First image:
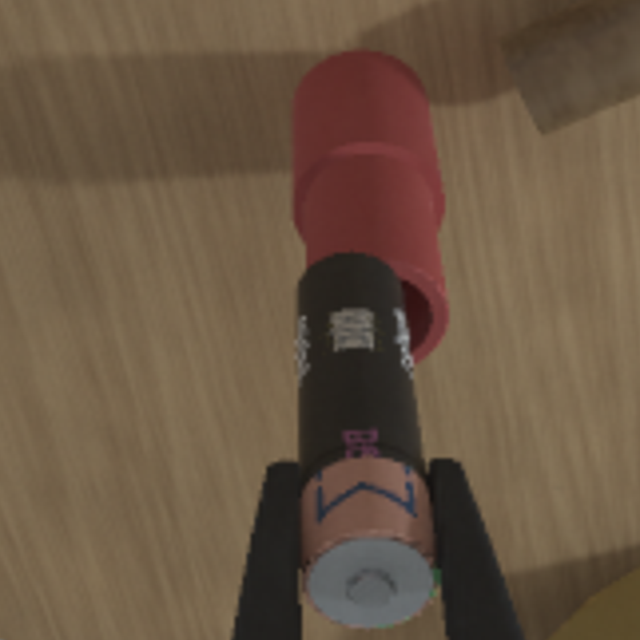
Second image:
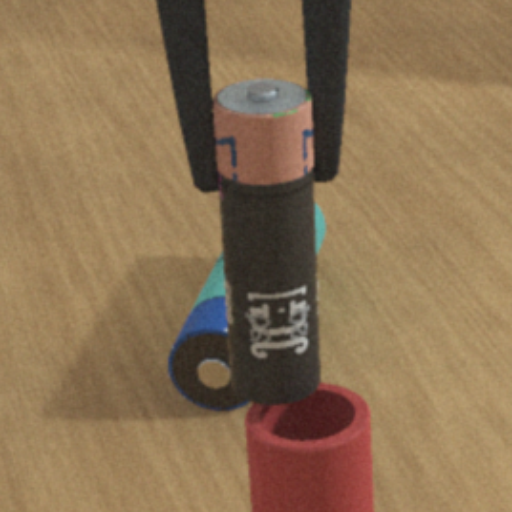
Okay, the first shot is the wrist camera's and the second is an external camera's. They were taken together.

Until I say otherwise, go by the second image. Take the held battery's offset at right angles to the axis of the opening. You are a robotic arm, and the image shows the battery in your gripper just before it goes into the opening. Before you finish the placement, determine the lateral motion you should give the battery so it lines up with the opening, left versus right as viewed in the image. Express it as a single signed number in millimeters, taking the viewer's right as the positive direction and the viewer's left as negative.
+5 mm
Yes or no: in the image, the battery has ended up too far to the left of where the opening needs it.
Yes
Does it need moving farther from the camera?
No.
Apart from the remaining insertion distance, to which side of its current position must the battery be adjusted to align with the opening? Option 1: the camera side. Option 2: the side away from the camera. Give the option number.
1
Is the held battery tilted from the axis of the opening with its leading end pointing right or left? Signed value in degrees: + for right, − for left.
-1
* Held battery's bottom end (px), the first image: (349, 293)
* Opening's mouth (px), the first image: (377, 319)
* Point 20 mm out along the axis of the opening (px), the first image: (386, 417)
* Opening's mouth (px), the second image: (307, 414)
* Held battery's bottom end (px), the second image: (276, 382)
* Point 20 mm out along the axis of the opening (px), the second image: (301, 305)
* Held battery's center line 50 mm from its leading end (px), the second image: (262, 96)
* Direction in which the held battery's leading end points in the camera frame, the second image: [-0.03, 0.88, 0.47]
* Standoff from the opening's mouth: 3 mm
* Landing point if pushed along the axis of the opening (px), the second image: (277, 396)
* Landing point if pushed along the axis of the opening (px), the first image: (348, 282)
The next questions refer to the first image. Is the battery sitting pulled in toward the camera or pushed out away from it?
Pulled in toward the camera, 7 mm.
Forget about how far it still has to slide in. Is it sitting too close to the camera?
Yes
